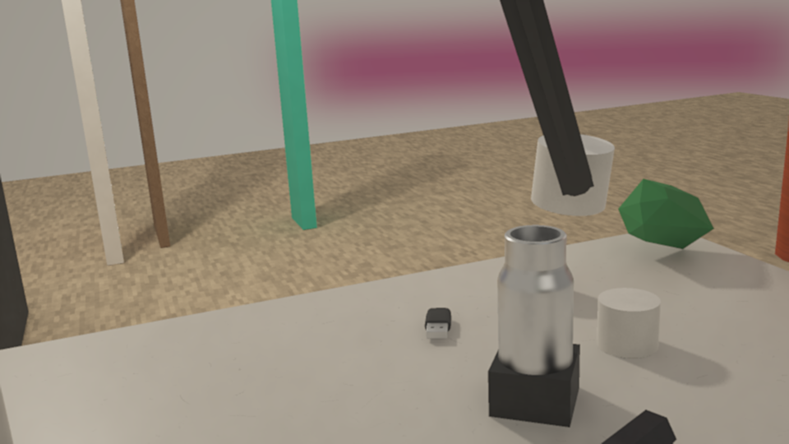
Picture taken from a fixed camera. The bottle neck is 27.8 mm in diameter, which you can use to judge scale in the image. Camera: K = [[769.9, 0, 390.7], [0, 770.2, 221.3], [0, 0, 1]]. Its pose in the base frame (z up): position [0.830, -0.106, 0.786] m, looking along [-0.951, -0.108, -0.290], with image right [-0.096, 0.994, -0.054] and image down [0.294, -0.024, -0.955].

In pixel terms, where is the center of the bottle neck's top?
(535, 233)
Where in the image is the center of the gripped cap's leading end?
(567, 202)
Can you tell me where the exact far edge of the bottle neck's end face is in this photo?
(535, 225)
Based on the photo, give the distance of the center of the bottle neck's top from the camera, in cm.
35.7 cm
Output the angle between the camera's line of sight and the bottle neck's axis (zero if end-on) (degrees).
72 deg
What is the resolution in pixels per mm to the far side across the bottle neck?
0.7
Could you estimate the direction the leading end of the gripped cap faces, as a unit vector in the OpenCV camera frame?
[-0.04, 0.93, 0.37]
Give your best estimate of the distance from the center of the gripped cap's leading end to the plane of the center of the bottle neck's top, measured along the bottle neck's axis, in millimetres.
14 mm
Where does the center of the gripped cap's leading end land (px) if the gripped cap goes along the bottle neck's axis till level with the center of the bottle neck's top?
(567, 232)
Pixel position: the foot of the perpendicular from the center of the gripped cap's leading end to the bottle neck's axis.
(535, 203)
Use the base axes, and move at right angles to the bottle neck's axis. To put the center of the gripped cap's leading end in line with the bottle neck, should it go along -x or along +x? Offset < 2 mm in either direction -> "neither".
neither
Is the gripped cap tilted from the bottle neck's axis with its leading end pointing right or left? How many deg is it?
left, 6 deg
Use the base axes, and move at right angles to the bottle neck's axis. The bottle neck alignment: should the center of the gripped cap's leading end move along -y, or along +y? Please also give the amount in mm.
-y, 14 mm
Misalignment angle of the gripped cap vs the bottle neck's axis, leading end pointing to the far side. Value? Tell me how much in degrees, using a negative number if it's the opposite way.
+4
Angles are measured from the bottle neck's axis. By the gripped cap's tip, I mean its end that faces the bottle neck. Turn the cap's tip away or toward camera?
toward
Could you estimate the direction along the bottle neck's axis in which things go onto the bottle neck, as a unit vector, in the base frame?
[0.00, 0.00, -1.00]
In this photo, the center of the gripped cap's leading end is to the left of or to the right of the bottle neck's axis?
right
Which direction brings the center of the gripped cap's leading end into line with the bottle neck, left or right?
left
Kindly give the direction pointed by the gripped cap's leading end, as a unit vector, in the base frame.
[-0.08, -0.11, -0.99]
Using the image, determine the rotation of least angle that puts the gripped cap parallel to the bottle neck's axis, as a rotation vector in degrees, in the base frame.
[6, -5, 0]
